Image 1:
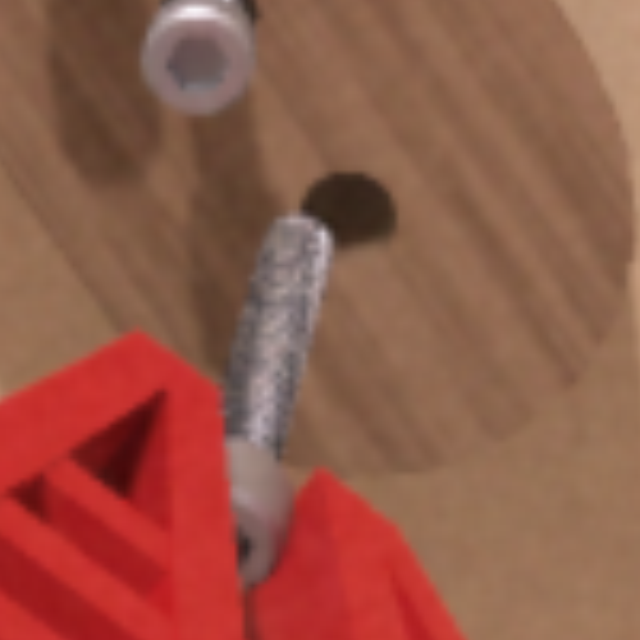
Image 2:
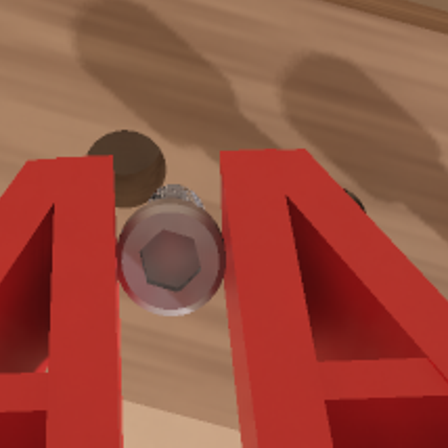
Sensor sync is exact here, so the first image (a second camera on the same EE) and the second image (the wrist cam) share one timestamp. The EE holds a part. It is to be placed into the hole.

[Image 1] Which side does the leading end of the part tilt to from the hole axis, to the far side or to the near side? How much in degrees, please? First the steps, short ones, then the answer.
Leading end at [300, 243]
10 mm back along its center line: [257, 394]
If it were straight, that would be at [294, 341]
The difference has a component of 59.4 px to the far side
At about 25.43 px/mm, that's 59.4 / 25.43 = 2.3 mm
Its tail end leans asin(2.3 / 10) = 13° that way, so its leading end points to the near side
So: 13° to the near side

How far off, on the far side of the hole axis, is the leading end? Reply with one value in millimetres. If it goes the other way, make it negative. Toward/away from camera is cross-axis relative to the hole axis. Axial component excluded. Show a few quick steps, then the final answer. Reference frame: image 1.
Image 1: leading end at [300, 243], hole at [347, 218]
Image 2: leading end at [175, 213], hole at [124, 169]
Let g be the gap along the axis, d the offset away from image 1's camera, and s the offset to the right in image 1
s ≈ -2.0 mm
In image 1 it looks 1.1 mm out along the axis: 0.35 g + 0.94 d + 0.02 s = 1.1
In image 2 it looks 2.3 mm out along the axis: 0.35 g - 0.75 d + 0.56 s = 2.3
Solving: g = 6.9 mm, d = -1.3 mm
So: -1.3

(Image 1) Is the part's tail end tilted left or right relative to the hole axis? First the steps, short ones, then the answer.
Leading end at [300, 243]
10 mm back along its center line: [257, 394]
If it were straight, that would be at [294, 341]
The difference has a component of 34.6 px left
At about 26.56 px/mm, that's 34.6 / 26.56 = 1.3 mm
Its tail end leans asin(1.3 / 10) = 7° that way, so its leading end points right
So: Left

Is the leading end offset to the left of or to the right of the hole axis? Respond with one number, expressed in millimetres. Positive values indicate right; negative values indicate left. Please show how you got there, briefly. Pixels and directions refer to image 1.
Leading end at [300, 243], hole at [347, 218]
Gap along the axis ≈ 6.8 mm
Pushed straight in, it lands at [303, 187]
Its miss has a component of 45.5 px left
Scale that way ≈ 22.59 px/mm
Offset = 45.5 / 22.59 = 2.0 mm
So: -2.0
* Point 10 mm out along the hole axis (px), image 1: [347, 307]
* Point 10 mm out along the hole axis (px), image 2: [127, 242]
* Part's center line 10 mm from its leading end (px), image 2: [172, 237]
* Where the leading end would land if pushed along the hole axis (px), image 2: [170, 165]
